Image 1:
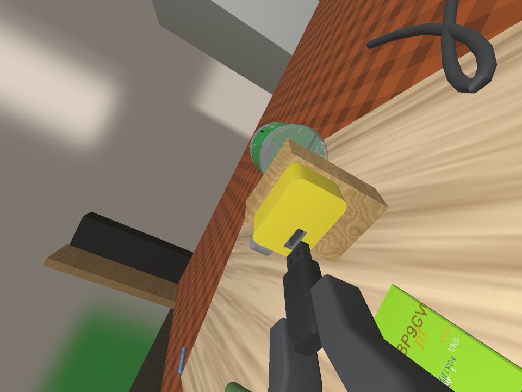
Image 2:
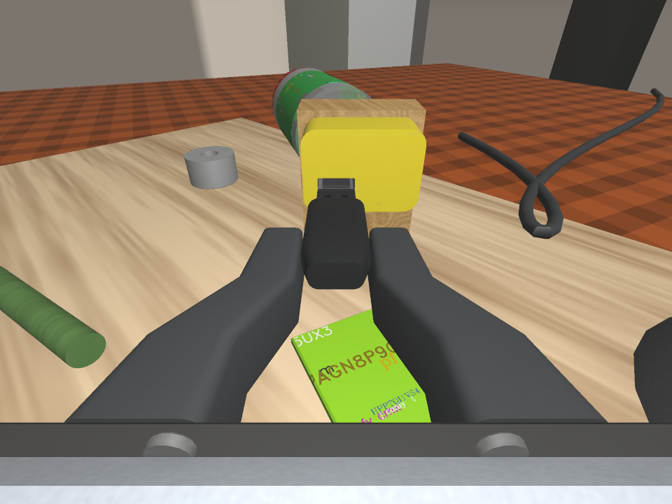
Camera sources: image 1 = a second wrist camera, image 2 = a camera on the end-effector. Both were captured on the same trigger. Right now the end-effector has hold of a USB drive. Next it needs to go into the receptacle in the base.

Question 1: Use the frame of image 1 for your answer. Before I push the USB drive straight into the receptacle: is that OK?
Yes. It's lined up and straight, so slide it straight in.
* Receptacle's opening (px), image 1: (295, 239)
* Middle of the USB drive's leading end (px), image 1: (297, 250)
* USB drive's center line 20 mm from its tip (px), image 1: (303, 287)
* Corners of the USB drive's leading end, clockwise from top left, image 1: (300, 240), (309, 244), (293, 261), (285, 257)
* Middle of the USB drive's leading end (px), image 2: (336, 195)
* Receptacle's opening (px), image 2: (336, 185)
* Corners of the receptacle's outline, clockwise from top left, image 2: (317, 177), (355, 177), (354, 192), (317, 192)
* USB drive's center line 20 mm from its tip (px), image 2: (336, 226)
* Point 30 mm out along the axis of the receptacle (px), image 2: (336, 230)
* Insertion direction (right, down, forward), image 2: [0.00, -0.56, 0.83]
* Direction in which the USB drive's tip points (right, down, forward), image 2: [0.00, -0.56, 0.83]
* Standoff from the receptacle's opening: 7.6 mm
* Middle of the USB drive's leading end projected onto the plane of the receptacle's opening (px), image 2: (336, 185)
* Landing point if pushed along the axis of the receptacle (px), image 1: (295, 239)
